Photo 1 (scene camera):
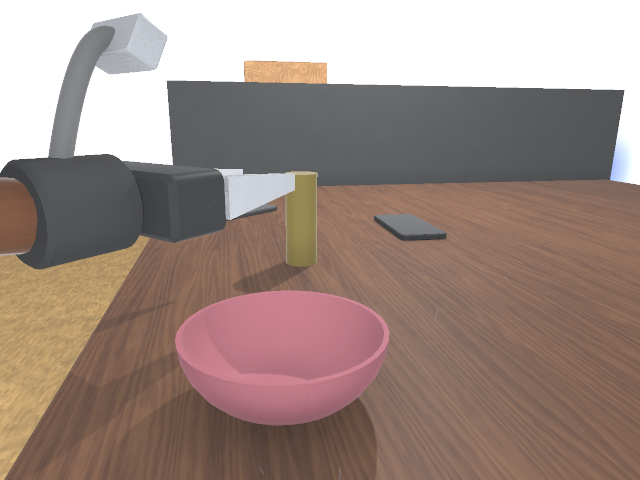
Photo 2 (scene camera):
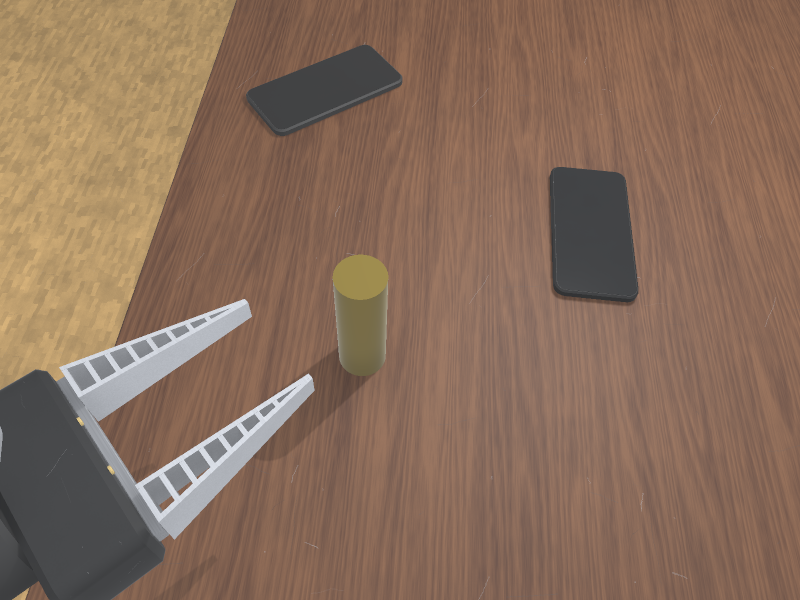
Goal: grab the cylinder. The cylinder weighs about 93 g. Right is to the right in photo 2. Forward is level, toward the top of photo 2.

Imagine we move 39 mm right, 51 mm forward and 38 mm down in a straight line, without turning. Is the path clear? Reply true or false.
true
